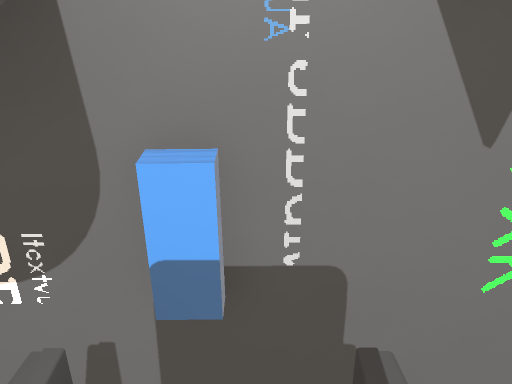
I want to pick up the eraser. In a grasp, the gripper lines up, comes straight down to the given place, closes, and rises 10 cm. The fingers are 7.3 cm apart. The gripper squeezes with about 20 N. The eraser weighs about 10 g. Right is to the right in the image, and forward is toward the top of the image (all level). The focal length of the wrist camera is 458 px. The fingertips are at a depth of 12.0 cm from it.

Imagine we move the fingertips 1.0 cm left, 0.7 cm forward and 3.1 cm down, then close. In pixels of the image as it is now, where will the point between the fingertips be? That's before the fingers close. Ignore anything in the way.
[187, 287]

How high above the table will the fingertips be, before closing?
0.7 cm

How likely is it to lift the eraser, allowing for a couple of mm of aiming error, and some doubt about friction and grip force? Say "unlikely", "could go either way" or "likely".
likely

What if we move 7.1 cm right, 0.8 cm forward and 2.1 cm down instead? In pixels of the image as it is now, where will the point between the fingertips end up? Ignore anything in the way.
[458, 304]

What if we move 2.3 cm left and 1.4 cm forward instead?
[117, 338]
